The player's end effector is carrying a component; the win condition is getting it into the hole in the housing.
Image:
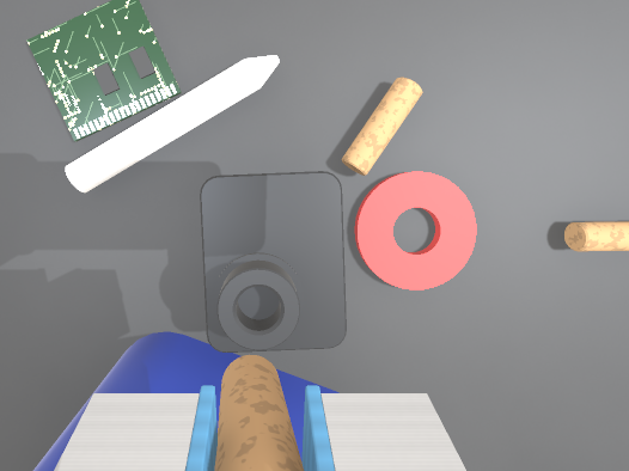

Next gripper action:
Swing the component's tail end 4° left and 6° to the far side, pivoting on its tip. Move the component 0.13 cm right. Then slide it straight in.
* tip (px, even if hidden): [250, 383]
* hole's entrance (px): [258, 309]
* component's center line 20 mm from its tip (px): [257, 454]
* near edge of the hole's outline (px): [259, 287]
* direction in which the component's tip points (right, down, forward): [-0.07, 0.06, 1.00]
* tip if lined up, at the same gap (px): [257, 383]
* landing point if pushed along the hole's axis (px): [253, 309]
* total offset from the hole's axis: 0.13 cm
